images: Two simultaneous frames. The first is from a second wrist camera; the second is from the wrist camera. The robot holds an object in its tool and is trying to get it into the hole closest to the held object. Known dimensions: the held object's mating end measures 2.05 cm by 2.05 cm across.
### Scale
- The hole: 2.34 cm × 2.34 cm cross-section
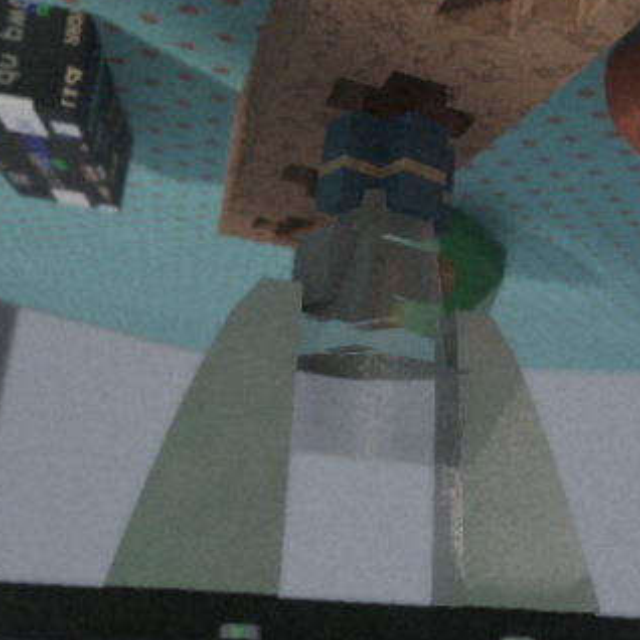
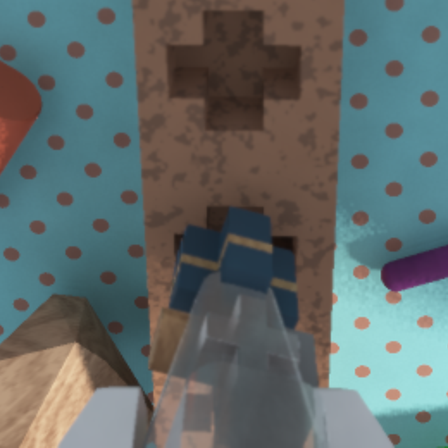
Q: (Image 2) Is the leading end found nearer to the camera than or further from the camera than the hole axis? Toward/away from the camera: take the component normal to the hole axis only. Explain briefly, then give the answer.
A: Image 2: leading end at [234, 253], hole at [235, 258]
Image 1: leading end at [393, 136], hole at [402, 110]
Let g be the gap along the axis, d the offset away from image 2's camera, and s the offset to the right in image 2
s ≈ -0.2 mm
In image 2 it looks -0.8 mm out along the axis: 0.68 g + 0.74 d = -0.8
In image 1 it looks 4.2 mm out along the axis: 0.91 g - 0.4 d - 0.13 s = 4.2
Solving: g = 2.9 mm, d = -3.8 mm
Answer: nearer
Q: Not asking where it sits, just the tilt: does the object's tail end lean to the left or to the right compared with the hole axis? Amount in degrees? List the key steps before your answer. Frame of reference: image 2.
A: Leading end at [234, 253]
30 mm back along its center line: [229, 410]
If it were straight, that would be at [229, 410]
The difference has a component of 0.0 px to the left
At about 7.05 px/mm, that's 0.0 / 7.05 = 0.0 mm
Its tail end leans asin(0.0 / 30) = 0° that way
Answer: 0°
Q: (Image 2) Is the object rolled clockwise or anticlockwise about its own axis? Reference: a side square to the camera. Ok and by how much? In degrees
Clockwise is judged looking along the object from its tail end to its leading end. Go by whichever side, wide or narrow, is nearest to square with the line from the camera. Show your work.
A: Across its leading end, its midline runs from [184, 239] to [285, 266]
Square to the camera, that would run from [182, 250] to [287, 255]
So it's rolled about 14° clockwise
Answer: 14° clockwise
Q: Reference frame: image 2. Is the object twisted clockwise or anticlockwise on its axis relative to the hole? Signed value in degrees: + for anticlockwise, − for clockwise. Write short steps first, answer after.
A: Across its leading end, its midline runs from [184, 239] to [285, 266]
Matched to the hole, that would run from [182, 252] to [287, 254]
So it's rolled about 16° clockwise
Answer: -16
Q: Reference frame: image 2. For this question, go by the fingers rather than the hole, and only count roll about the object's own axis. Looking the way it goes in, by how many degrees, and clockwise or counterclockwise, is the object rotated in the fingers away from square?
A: It's rotated 18° clockwise away from square.
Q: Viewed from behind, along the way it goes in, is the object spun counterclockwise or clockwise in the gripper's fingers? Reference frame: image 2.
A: clockwise
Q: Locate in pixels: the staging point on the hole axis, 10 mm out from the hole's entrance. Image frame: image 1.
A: [395, 169]
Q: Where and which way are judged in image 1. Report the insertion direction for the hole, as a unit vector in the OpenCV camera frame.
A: [0.10, -0.98, 0.17]
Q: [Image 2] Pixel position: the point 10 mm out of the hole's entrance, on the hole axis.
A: [233, 300]
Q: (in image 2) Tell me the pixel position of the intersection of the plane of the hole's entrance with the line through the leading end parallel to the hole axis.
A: [235, 241]
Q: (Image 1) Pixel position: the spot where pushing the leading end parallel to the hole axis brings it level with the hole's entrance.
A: [395, 119]
